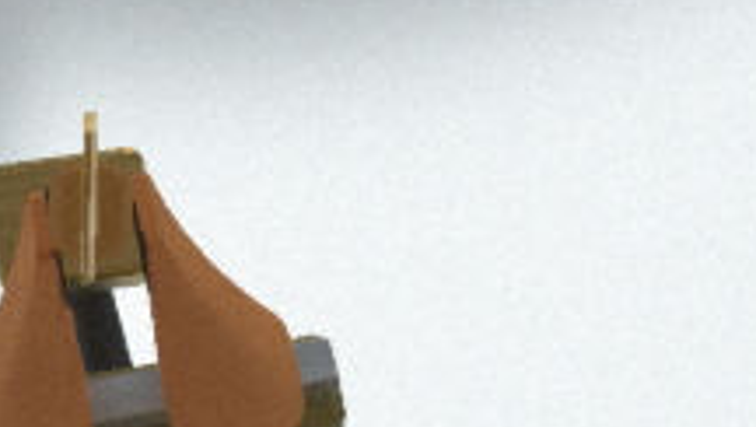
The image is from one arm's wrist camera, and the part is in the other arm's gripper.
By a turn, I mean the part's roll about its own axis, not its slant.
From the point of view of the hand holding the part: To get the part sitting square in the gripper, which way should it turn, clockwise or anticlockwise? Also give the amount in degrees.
clockwise, 12°

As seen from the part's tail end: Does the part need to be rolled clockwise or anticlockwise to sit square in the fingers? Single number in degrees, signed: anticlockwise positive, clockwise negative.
-12

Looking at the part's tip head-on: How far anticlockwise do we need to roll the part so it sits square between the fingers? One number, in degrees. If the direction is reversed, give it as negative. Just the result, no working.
12

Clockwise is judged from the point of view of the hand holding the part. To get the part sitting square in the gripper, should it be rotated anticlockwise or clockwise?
clockwise
